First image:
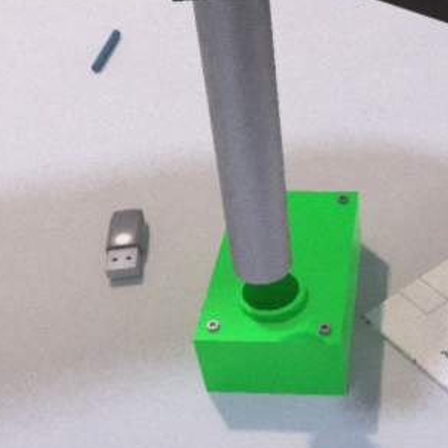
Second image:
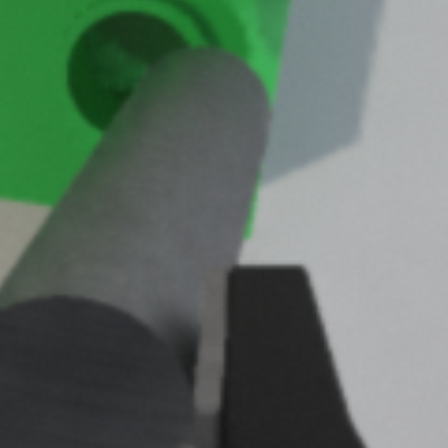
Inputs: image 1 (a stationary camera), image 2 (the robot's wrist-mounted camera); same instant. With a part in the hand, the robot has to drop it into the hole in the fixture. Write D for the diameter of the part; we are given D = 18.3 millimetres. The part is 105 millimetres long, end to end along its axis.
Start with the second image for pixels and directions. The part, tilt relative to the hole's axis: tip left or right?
right

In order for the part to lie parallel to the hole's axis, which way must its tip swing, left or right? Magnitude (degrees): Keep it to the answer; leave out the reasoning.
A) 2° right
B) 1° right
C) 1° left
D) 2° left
D

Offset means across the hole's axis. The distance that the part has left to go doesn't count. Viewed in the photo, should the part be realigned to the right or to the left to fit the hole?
Left

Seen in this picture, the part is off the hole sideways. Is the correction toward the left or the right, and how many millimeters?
Toward the left, 11.3 mm

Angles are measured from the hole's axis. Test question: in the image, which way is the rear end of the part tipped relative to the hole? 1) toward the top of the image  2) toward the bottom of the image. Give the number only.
1

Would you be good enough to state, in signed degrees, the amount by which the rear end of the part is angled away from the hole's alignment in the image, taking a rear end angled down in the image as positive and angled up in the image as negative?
-2°
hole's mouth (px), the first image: (270, 289)
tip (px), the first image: (262, 263)
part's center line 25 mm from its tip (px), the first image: (254, 198)
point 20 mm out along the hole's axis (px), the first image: (263, 245)
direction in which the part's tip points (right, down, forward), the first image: [0.00, 0.77, 0.64]
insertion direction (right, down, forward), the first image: [0.03, 0.75, 0.66]
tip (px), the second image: (201, 114)
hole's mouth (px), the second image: (132, 76)
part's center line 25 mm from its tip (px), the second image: (182, 158)
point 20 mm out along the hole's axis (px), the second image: (117, 108)
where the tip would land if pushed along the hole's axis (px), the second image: (211, 77)
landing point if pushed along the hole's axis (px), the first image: (270, 314)

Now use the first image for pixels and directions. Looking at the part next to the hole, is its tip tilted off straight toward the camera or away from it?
Its tip is tilted off toward the camera.

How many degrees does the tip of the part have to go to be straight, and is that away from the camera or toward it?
2°, away from the camera
